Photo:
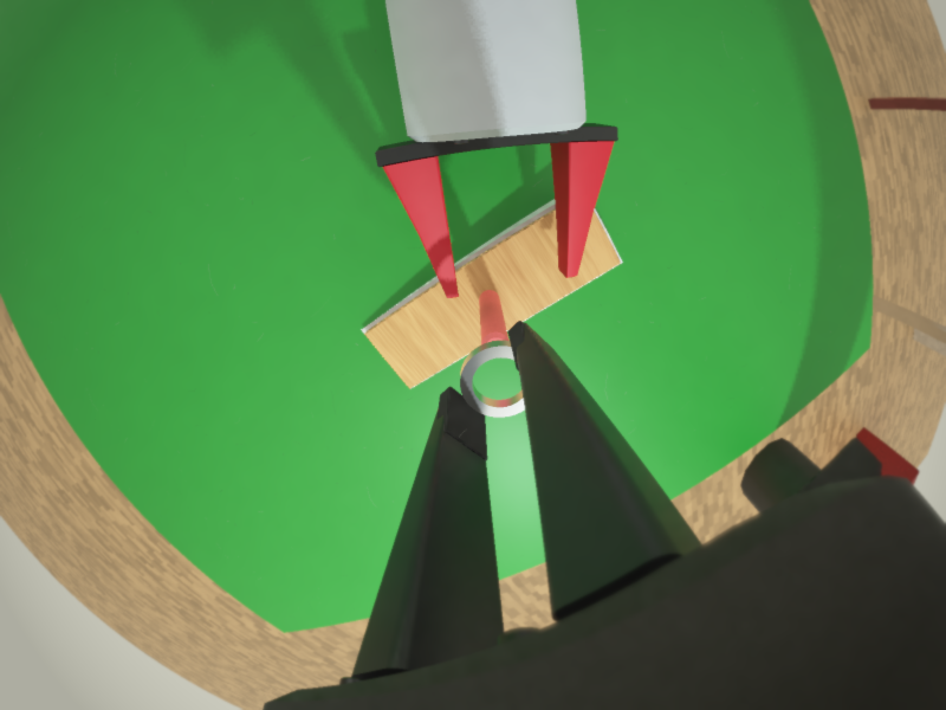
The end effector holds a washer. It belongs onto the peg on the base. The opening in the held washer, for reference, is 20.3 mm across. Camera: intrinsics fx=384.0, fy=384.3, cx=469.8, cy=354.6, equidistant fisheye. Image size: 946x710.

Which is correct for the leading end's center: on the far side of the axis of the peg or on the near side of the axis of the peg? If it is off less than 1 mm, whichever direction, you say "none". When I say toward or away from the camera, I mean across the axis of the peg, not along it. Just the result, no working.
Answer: far side

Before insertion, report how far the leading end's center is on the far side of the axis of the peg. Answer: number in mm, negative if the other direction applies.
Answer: 7.2

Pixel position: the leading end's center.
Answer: [500, 376]

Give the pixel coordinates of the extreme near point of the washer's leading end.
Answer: [495, 340]

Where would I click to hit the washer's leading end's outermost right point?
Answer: [539, 370]

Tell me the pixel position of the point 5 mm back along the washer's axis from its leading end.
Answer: [500, 383]

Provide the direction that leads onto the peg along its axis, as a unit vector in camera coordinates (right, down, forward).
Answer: [0.00, -0.44, 0.90]

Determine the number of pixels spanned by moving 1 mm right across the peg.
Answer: 2.6

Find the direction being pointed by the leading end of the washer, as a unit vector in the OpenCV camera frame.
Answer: [0.01, -0.43, 0.90]

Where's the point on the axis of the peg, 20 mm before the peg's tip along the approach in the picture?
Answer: [499, 372]

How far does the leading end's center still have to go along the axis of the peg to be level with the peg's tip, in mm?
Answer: 10.0 mm

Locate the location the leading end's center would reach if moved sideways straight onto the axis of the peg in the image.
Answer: [497, 358]

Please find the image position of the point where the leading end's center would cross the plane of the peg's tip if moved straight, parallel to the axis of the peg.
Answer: [498, 363]

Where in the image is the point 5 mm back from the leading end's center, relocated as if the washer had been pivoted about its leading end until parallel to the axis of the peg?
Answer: [501, 383]
